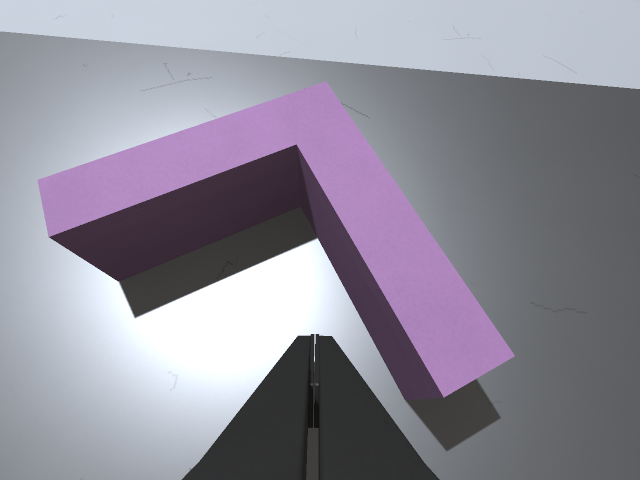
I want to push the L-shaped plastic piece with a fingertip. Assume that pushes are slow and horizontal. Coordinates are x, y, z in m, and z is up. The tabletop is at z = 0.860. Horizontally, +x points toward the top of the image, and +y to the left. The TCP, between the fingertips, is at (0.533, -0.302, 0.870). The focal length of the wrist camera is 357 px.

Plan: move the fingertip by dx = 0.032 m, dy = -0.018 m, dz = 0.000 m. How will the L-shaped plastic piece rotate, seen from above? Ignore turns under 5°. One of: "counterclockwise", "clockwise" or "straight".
counterclockwise
